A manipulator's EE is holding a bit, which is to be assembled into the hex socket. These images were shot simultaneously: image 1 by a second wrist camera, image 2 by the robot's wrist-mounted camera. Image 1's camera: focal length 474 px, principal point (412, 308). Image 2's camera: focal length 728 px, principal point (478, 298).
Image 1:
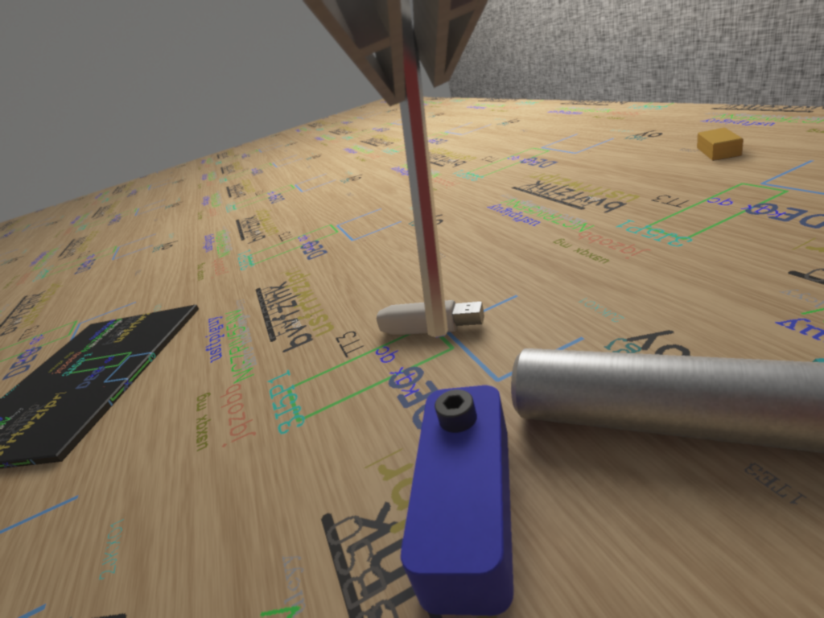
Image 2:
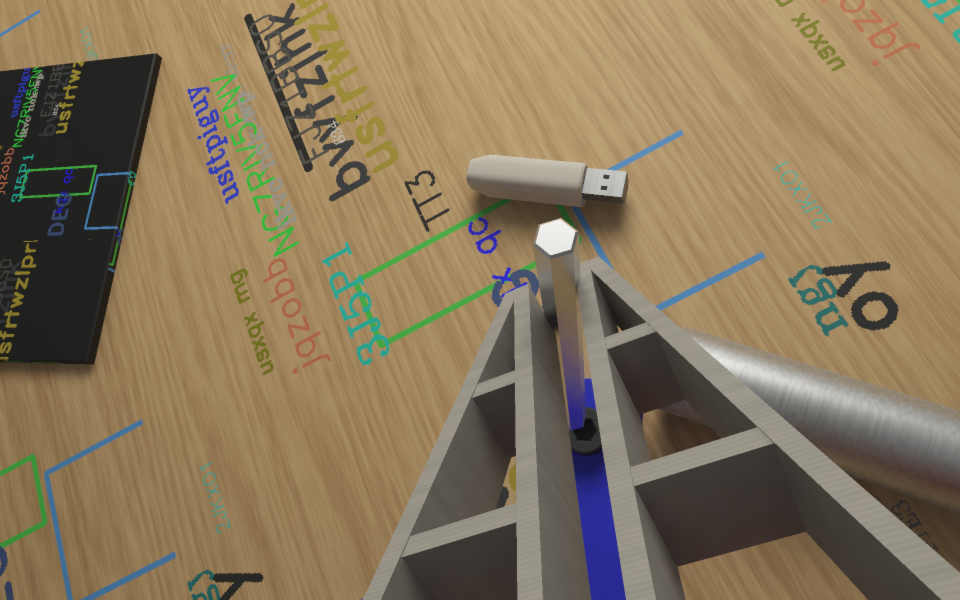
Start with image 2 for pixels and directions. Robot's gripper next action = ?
Tilt the bit's rear end 6.8° left and 6.7° toward the bottom of the picture, pivoting on its tip. Roll it 22.7° clockwise, as seen from its rear end. Shift the bit 0.9 mm left and 0.6 mm toward the top of the picture. Then guide it straight in.
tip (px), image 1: (438, 333)
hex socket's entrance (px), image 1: (453, 402)
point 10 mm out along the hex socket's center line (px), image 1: (446, 375)
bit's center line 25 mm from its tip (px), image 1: (427, 240)
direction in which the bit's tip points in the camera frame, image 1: [0.12, 0.91, 0.40]
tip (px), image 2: (573, 418)
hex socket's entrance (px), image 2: (584, 429)
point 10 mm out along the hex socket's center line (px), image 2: (578, 424)
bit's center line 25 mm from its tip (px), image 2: (570, 384)
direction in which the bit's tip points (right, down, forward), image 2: [0.14, 0.40, 0.90]
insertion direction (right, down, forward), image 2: [0.26, 0.29, 0.92]
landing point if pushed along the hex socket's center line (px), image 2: (588, 432)
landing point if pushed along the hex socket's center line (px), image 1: (456, 402)
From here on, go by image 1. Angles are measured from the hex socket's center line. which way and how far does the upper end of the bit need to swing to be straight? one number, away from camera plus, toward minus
-5.8°
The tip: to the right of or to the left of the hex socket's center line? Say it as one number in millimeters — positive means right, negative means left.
0.8
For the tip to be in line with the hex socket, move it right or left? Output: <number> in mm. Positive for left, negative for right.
0.8
